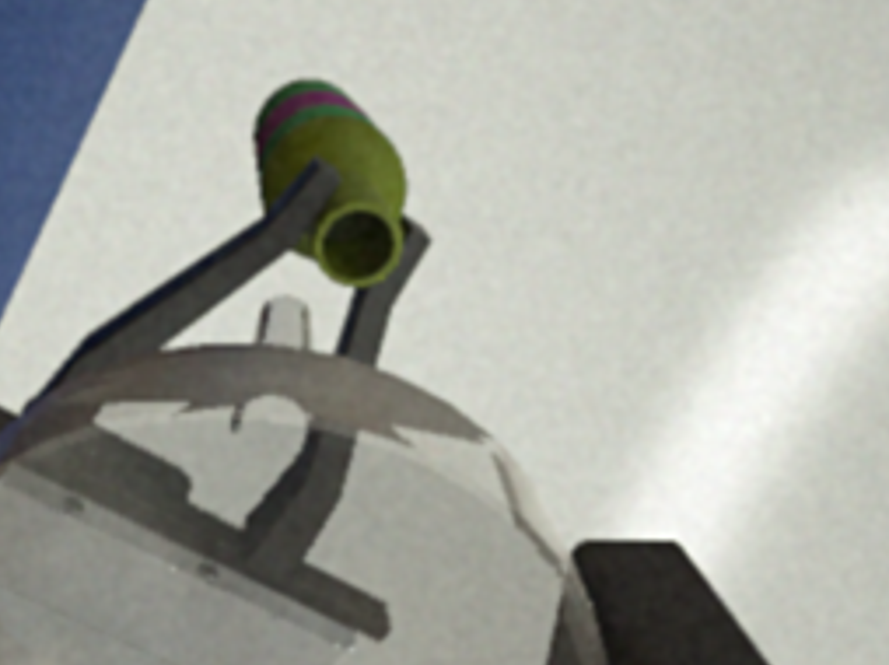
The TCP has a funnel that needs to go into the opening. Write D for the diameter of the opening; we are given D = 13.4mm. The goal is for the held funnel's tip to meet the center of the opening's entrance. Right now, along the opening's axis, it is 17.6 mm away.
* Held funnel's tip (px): (285,319)
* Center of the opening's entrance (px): (358,245)
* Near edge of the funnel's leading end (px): (277,295)
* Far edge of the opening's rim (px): (367,278)
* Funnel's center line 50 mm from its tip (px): (264,498)
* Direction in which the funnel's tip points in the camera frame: [0.09, -0.44, 0.89]
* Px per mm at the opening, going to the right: 5.5
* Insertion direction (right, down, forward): [-0.02, -0.43, 0.90]
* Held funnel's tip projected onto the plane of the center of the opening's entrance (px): (279,282)
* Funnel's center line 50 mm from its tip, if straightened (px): (312,492)
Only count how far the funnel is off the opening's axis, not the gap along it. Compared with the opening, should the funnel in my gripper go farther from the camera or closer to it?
It should go closer to the camera.
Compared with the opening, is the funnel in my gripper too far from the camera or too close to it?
It's too far from the camera.
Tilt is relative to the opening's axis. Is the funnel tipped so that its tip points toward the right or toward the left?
Its tip points toward the right.
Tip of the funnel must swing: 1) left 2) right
1
